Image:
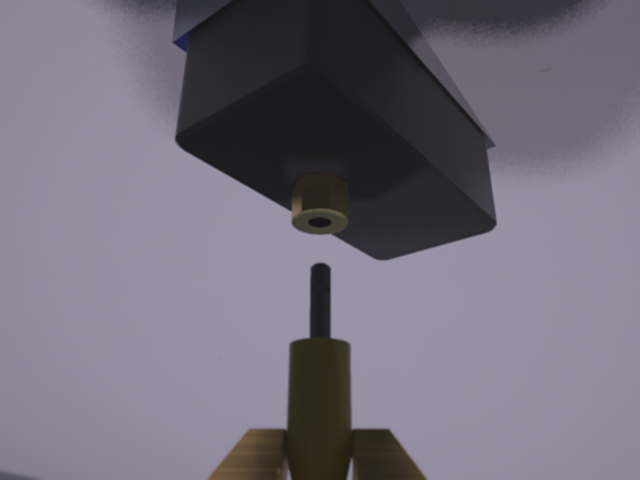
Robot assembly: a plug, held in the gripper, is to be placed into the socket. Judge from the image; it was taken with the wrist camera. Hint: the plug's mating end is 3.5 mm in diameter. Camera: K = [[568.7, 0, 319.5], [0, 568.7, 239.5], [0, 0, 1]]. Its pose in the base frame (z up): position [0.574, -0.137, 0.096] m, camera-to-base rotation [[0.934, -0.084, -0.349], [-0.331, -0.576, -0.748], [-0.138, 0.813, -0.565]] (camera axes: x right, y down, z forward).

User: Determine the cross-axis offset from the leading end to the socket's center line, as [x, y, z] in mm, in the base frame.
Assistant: [-0.2, 0.1, 0.0]
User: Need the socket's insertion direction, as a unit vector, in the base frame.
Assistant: [-0.07, 0.20, -0.98]
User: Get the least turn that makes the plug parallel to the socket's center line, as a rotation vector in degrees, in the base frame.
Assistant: [0, 0, 0]
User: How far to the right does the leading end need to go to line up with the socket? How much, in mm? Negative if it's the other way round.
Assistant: 0
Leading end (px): x=320, y=265
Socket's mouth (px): x=319, y=222
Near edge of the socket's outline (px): x=319, y=216
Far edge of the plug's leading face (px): x=320, y=268
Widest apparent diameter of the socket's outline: 24 px
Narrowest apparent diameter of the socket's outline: 11 px
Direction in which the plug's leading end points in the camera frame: [0.01, -0.91, 0.42]
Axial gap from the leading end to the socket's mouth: 8 mm
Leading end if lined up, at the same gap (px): x=319, y=265
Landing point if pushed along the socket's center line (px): x=320, y=222
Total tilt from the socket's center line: 0°
